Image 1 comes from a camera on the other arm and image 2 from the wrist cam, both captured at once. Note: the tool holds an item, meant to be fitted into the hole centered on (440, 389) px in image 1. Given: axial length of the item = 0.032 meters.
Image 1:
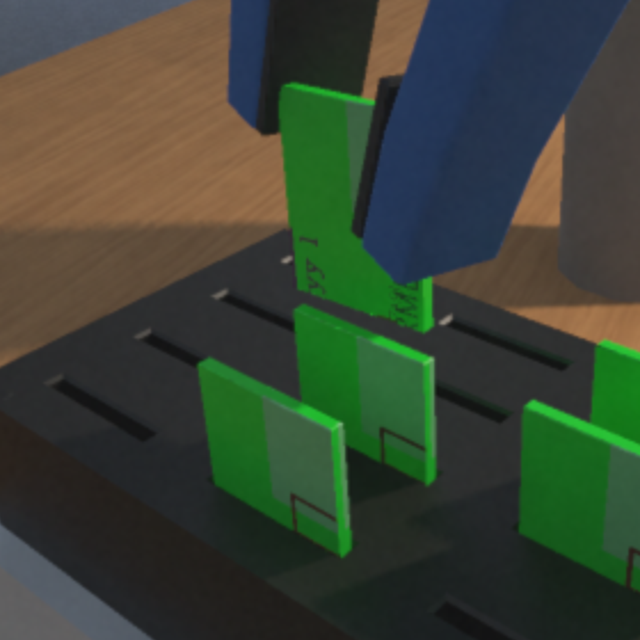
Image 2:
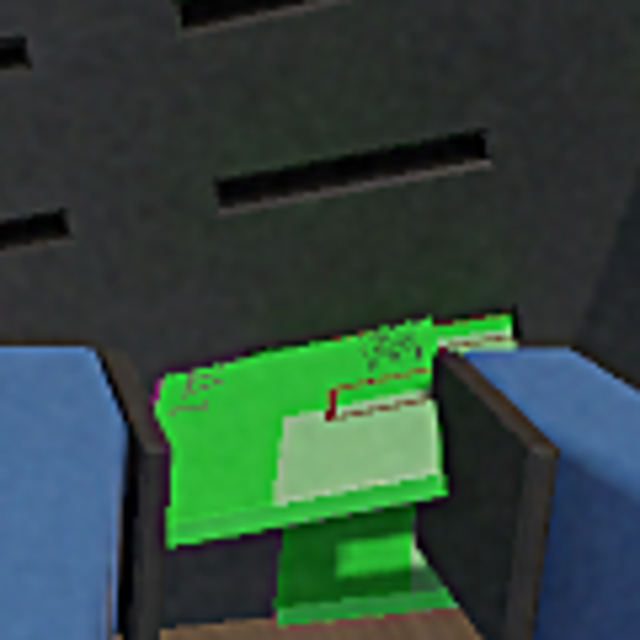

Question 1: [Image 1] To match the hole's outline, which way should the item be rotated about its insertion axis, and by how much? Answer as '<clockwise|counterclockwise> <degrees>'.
clockwise 4
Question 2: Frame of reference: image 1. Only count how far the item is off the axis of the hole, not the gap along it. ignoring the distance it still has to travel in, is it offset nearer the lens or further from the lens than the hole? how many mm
nearer the lens, 4.2 mm
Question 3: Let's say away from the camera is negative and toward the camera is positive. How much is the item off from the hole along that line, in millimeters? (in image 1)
+4.2 mm
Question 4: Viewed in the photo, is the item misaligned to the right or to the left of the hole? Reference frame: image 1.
Left
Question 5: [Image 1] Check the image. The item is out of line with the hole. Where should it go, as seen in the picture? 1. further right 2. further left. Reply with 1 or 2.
1
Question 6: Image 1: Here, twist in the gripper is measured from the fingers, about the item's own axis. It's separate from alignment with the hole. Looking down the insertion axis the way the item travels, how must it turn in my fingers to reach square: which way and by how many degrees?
Clockwise, 20 degrees
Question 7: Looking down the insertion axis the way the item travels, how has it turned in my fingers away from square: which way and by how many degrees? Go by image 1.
Counterclockwise, 20 degrees
